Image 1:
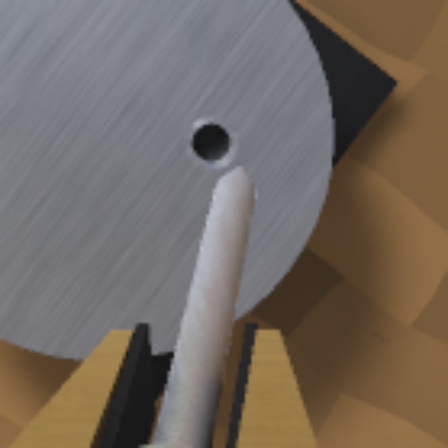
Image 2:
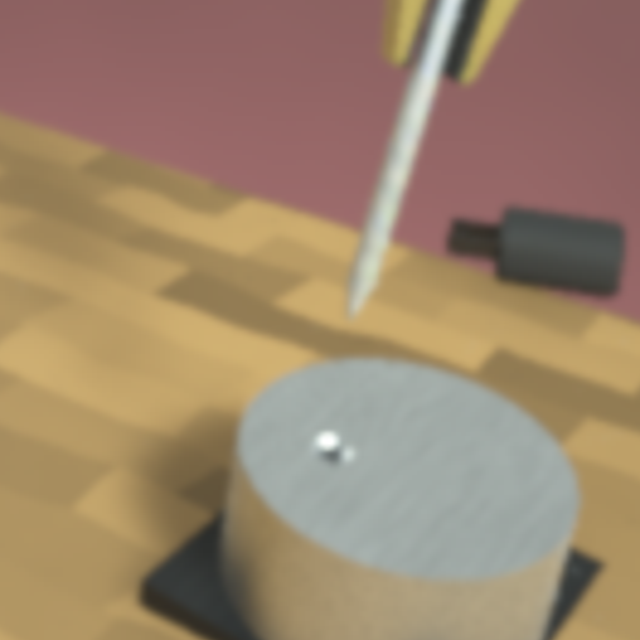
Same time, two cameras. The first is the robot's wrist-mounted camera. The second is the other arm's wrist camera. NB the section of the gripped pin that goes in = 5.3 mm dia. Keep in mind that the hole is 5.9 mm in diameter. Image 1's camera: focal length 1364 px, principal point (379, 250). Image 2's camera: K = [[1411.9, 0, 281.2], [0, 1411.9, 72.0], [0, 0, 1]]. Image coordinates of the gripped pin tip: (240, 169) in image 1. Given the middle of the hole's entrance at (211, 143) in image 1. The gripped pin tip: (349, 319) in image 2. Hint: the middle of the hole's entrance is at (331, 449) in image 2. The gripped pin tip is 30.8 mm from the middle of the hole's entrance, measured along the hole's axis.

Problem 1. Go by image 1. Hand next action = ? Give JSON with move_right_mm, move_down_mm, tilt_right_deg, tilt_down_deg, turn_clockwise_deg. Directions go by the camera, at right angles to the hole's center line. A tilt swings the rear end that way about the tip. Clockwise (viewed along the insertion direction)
{"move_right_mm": -1.6, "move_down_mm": -0.2, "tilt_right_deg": 10, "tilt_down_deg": -15, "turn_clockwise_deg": 0}
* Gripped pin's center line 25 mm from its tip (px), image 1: (223, 250)
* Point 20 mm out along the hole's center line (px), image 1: (221, 158)
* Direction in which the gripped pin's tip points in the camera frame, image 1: [-0.01, -0.43, 0.90]
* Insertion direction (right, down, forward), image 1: [-0.19, -0.18, 0.96]
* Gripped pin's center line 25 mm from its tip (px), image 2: (386, 198)
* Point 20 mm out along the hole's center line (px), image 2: (347, 367)
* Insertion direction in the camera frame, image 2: [-0.15, 0.92, 0.37]
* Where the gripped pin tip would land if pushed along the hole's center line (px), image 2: (324, 448)
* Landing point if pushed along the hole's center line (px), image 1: (222, 144)
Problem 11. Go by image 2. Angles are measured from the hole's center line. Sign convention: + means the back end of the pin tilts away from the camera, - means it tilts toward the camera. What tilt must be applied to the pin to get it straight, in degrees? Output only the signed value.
-17
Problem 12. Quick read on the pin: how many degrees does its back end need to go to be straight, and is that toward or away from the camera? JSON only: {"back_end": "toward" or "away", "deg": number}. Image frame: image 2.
{"back_end": "toward", "deg": 17}
